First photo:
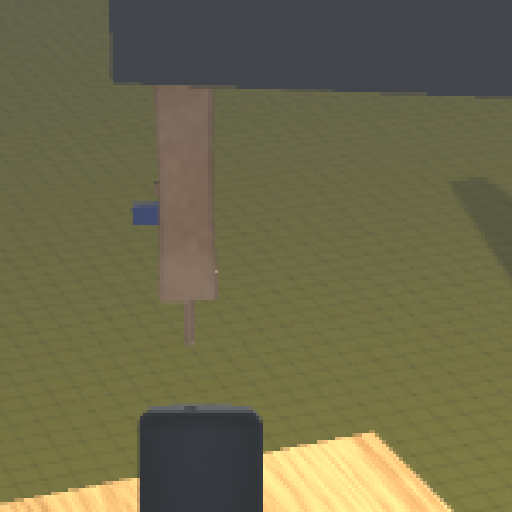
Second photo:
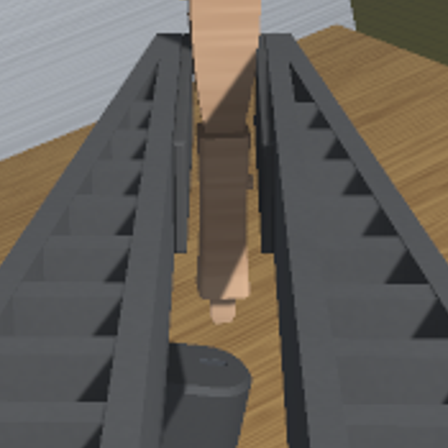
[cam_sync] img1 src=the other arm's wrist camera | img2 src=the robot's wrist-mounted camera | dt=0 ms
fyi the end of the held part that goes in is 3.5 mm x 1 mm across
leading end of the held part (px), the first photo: [190, 344]
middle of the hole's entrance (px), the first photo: [189, 407]
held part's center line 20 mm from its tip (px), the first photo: [184, 144]
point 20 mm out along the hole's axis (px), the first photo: [189, 208]
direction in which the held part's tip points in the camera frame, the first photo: [0.03, 0.94, 0.33]
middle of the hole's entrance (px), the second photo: [213, 362]
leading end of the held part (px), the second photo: [222, 321]
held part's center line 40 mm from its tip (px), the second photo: [223, 44]
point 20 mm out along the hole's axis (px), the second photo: [241, 233]
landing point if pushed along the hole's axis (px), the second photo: [213, 362]
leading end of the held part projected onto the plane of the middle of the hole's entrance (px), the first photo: [190, 407]
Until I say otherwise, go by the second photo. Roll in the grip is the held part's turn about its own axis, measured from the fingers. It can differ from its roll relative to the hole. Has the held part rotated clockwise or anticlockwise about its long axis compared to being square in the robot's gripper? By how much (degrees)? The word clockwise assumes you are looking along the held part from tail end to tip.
anticlockwise, 7 degrees
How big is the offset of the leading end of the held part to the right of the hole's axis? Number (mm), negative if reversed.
0.0
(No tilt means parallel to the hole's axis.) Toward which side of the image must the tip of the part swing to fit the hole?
Left
